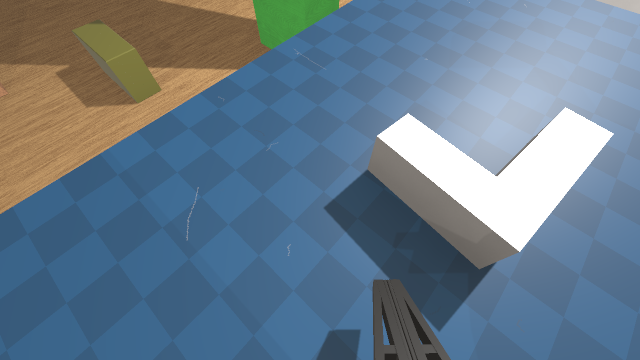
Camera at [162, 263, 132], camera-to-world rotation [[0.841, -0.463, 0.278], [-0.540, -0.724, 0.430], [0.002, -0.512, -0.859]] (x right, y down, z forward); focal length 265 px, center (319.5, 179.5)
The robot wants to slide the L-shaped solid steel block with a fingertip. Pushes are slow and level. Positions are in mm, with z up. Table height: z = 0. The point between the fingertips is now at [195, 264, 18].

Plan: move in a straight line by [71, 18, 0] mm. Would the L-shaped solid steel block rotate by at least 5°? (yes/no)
yes

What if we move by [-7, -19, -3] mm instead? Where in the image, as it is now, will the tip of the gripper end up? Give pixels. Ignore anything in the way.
[402, 341]

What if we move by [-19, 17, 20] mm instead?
[323, 262]
